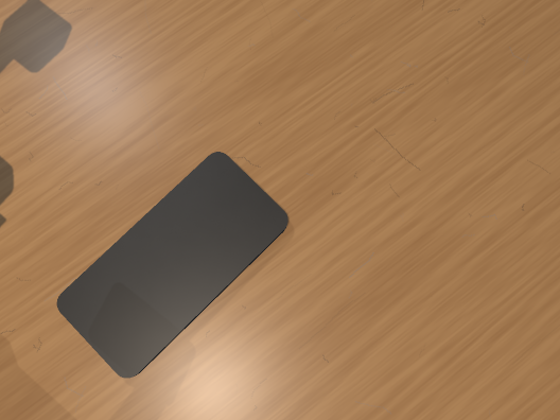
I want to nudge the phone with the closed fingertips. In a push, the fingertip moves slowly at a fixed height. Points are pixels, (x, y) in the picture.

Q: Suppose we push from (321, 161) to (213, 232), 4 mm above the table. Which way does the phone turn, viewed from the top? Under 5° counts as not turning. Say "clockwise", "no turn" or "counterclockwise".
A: no turn
